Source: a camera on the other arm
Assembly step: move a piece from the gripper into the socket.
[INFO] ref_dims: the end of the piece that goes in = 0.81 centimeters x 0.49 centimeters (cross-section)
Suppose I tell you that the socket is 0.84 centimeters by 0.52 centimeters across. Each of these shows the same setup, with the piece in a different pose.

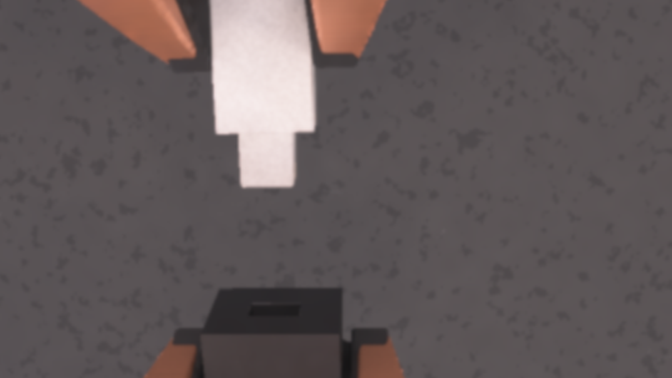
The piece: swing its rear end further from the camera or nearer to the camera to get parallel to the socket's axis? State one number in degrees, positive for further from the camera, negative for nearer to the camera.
0.0
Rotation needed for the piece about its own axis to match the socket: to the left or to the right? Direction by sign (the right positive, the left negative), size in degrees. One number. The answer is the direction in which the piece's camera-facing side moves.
0.0
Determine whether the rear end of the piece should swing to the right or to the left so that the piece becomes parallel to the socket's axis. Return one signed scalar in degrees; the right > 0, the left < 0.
0.0
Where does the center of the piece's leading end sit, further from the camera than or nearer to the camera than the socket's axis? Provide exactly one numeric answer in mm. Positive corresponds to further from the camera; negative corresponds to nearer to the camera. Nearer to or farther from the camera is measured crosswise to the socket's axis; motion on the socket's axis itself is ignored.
0.0
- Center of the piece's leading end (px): (269, 182)

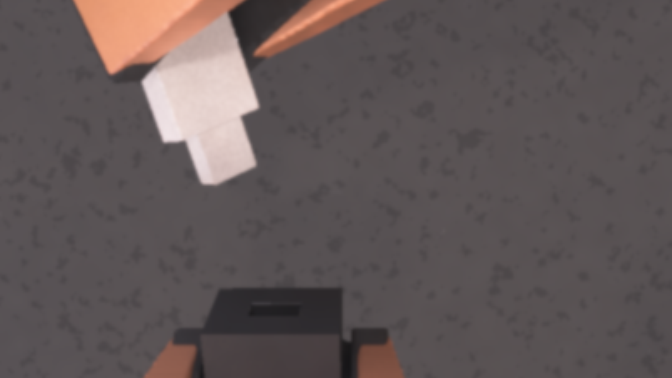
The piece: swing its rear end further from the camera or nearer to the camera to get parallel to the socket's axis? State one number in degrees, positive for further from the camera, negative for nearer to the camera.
-2.6
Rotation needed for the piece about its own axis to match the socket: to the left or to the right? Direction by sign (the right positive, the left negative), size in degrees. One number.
-39.0
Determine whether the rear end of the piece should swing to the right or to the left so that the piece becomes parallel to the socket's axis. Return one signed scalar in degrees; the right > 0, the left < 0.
15.9
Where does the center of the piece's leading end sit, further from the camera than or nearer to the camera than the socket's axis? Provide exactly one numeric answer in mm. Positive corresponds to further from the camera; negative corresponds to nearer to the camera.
4.9
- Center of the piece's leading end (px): (229, 174)

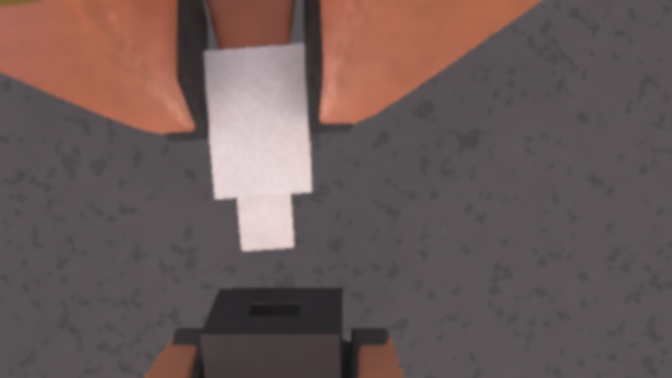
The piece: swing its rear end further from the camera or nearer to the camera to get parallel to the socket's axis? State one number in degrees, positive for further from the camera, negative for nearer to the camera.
-3.2
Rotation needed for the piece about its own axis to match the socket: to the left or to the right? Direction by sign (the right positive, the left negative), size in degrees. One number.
-6.0
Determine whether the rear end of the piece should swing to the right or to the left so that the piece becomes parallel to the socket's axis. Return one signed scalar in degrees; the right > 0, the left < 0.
1.6
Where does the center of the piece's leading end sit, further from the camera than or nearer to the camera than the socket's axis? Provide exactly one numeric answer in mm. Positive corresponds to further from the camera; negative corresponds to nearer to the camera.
-3.6
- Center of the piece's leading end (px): (268, 244)

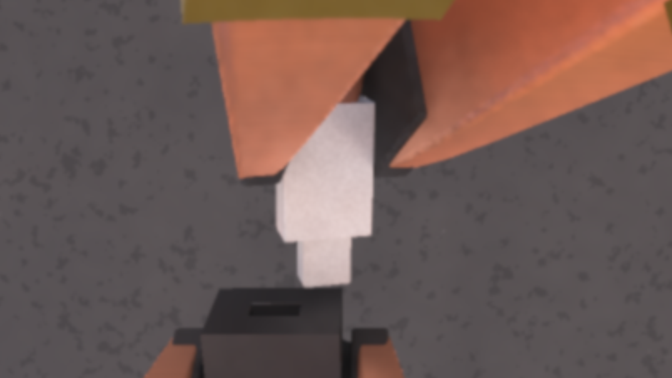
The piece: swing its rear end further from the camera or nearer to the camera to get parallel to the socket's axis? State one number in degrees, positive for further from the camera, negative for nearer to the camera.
0.3
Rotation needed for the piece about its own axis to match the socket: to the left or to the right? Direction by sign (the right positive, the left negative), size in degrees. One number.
-16.3
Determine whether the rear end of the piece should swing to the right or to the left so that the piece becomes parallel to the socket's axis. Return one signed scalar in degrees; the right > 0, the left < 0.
-1.2
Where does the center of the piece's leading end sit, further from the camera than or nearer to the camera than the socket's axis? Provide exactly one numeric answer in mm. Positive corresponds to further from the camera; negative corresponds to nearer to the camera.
5.0
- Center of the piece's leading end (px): (323, 280)

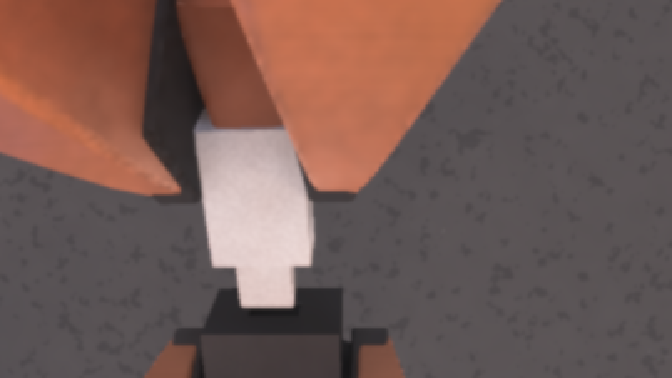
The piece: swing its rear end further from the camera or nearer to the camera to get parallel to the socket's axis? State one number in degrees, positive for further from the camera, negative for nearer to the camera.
14.7
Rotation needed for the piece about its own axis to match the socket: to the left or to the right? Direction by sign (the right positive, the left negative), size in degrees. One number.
0.9
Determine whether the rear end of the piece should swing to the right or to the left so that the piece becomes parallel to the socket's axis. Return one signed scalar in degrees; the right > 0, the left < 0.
2.2
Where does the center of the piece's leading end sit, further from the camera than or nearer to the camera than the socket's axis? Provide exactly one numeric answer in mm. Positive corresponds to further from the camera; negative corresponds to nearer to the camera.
-6.9
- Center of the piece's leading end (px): (268, 297)

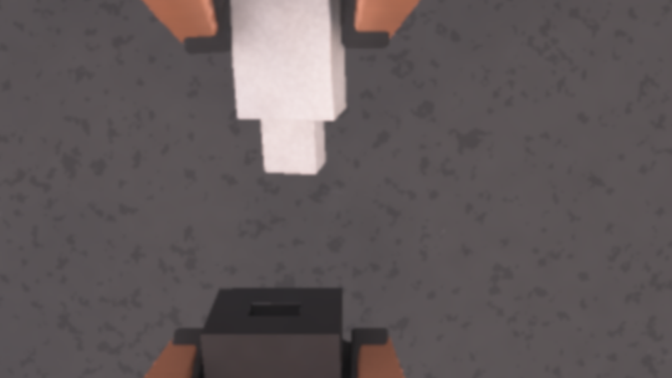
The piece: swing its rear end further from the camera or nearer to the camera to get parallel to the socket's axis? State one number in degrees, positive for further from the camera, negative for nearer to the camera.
5.5
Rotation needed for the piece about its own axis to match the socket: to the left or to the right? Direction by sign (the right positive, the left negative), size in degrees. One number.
13.2
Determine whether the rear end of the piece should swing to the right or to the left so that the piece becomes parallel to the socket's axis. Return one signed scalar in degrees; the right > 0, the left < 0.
1.7
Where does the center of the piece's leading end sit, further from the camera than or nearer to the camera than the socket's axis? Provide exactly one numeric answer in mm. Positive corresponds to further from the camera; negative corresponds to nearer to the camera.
-3.3
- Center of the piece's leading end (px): (295, 167)

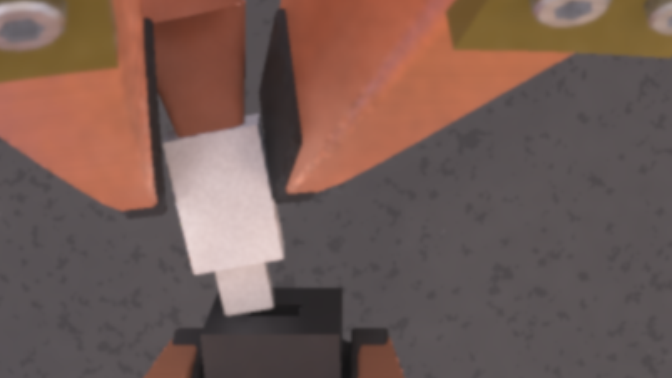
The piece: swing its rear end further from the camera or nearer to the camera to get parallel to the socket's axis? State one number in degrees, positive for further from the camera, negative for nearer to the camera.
2.5
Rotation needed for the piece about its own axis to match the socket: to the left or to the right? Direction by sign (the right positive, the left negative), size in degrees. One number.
-5.4
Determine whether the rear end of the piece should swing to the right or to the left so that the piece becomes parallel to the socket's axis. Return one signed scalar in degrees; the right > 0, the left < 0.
8.1
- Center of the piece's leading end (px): (250, 305)

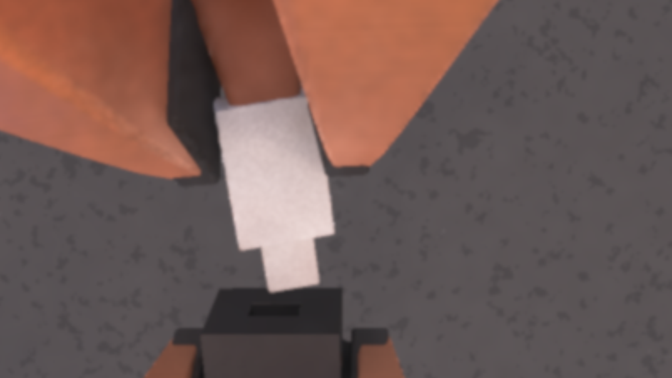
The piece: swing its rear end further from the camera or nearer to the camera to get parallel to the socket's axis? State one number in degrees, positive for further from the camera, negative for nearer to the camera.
6.6
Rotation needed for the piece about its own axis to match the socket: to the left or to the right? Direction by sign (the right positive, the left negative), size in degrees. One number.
-10.6
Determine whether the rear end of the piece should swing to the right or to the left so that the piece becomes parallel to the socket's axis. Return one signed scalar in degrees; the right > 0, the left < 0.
6.0
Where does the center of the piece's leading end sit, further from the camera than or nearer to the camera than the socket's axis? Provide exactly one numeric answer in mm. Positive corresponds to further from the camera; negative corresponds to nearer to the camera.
-2.8
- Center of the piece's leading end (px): (292, 281)
